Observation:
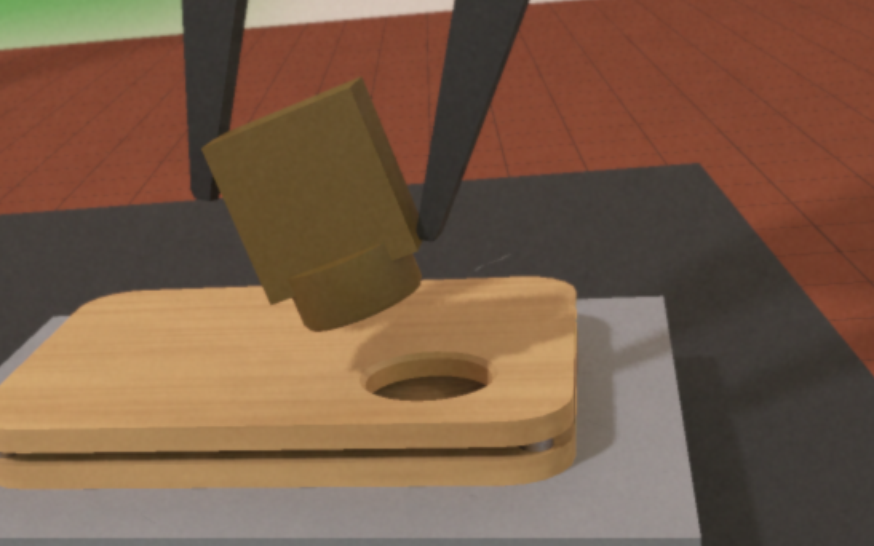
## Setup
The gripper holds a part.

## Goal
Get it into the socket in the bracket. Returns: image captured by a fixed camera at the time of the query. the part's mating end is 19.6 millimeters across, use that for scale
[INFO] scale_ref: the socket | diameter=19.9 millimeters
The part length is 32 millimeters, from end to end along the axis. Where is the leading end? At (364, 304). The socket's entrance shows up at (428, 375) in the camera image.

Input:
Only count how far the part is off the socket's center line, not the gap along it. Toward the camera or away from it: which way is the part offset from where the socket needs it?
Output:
Toward

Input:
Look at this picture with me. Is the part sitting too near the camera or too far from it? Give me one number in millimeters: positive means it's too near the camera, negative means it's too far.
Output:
+2 mm

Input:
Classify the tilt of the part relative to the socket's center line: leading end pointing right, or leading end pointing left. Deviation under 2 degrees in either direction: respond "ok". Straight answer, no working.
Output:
right

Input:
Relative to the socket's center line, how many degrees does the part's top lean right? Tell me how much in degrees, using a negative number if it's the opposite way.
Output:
-18

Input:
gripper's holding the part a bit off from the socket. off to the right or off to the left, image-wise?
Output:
to the left

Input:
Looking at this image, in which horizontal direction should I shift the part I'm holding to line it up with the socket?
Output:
To the right.

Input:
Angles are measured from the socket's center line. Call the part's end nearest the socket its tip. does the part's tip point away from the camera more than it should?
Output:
no

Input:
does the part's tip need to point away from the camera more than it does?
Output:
yes

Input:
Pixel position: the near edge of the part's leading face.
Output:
(363, 319)

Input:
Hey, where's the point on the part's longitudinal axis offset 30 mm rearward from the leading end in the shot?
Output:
(287, 123)

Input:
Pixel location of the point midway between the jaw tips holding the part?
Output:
(314, 218)

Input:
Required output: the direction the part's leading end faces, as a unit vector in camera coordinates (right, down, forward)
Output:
[0.39, 0.90, 0.20]

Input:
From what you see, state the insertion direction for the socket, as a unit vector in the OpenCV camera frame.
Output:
[0.10, 0.95, 0.30]

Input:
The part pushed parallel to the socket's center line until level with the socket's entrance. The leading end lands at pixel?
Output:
(371, 384)
